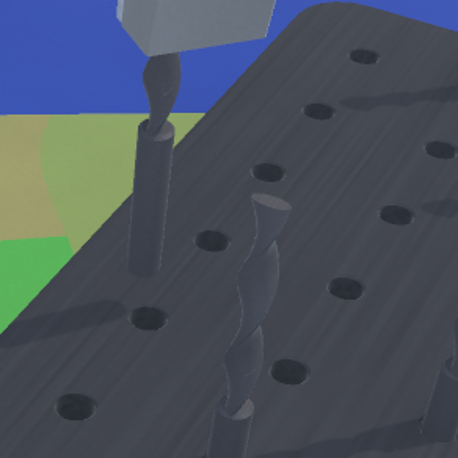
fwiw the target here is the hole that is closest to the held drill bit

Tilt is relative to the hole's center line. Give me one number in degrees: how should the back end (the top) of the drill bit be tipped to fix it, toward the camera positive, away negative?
-5.4°
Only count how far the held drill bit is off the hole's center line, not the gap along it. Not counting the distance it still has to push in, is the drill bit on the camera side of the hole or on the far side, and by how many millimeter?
On the far side, 3 mm.
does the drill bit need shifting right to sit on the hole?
yes
